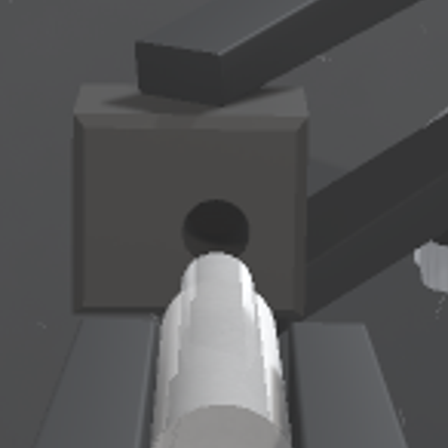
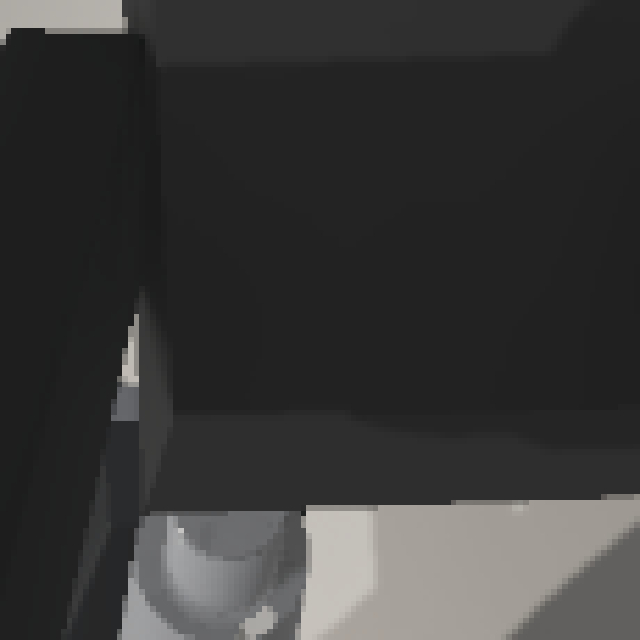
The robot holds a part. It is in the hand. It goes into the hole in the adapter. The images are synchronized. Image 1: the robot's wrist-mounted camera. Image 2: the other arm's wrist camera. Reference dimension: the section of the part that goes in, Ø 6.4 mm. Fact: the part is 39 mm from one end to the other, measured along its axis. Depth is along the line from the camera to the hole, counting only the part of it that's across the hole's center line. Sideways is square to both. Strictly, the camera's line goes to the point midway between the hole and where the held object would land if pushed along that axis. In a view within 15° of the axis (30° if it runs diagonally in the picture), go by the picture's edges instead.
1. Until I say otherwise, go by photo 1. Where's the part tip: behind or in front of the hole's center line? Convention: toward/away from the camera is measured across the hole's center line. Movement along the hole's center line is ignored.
In front

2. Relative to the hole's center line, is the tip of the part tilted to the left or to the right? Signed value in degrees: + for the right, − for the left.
-1

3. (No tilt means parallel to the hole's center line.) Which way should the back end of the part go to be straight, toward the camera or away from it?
Toward the camera, by 3°.

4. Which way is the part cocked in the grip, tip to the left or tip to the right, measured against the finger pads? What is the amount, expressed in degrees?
Left, 1 deg
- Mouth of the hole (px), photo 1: (215, 232)
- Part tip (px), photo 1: (217, 285)
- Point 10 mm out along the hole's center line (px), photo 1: (215, 259)
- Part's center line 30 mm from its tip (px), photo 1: (220, 421)
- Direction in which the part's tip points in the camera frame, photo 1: [0.00, -0.22, 0.97]
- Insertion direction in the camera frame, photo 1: [0.01, -0.17, 0.99]
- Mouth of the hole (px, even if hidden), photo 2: (405, 300)
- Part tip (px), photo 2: (231, 498)
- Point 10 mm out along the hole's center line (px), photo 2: (376, 363)
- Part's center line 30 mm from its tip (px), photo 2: (209, 632)
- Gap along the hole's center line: 34.0 mm
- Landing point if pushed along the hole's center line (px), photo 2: (305, 306)
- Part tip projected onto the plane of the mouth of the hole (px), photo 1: (217, 190)
